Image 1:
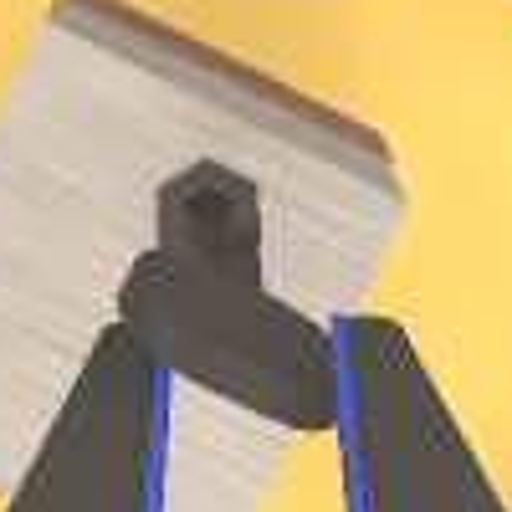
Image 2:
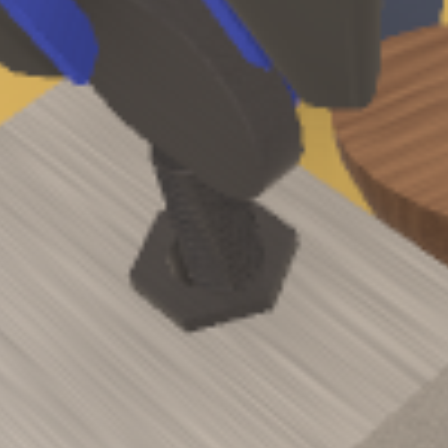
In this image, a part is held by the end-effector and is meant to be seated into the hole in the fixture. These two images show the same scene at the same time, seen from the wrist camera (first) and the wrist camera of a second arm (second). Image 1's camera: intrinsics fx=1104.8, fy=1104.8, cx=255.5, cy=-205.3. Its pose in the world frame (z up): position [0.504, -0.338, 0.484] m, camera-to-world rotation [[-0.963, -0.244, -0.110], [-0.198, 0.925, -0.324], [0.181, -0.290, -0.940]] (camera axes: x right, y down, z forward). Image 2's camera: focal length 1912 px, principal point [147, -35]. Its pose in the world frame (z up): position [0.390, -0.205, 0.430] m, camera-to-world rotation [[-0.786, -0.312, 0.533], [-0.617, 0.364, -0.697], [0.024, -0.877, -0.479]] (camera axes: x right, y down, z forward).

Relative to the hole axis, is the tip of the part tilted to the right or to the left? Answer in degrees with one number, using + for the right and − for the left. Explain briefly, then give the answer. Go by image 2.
Tip at [226, 264]
30 mm back along its center line: [160, 39]
If it were straight, that would be at [160, 39]
The difference has a component of 0.0 px to the left
At about 11.46 px/mm, that's 0.0 / 11.46 = 0.0 mm
Its rear end leans asin(0.0 / 30) = 0° that way
Answer: 0
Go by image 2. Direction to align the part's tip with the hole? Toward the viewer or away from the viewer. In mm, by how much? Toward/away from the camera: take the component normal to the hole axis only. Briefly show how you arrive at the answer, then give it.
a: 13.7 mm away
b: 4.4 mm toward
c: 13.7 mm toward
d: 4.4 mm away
Image 2: tip at [226, 264], hole at [212, 253]
Image 1: tip at [231, 248], hole at [208, 220]
Let g be the gap along the axis, d the offset away from image 2's camera, and s the offset to the right in image 2
s ≈ 1.0 mm
In image 2 it looks -1.4 mm out along the axis: 0.68 g + 0.74 d = -1.4
In image 1 it looks 3.8 mm out along the axis: 0.34 g - 0.78 d - 0.53 s = 3.8
Solving: g = 2.7 mm, d = -4.4 mm
Answer: d
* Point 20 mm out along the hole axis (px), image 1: [208, 277]
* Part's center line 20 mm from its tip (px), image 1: [235, 310]
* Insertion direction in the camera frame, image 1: [-0.04, 0.02, 1.00]
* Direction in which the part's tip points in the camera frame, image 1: [-0.04, 0.02, 1.00]
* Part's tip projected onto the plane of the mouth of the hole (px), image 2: [231, 282]
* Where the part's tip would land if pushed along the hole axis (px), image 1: [231, 241]
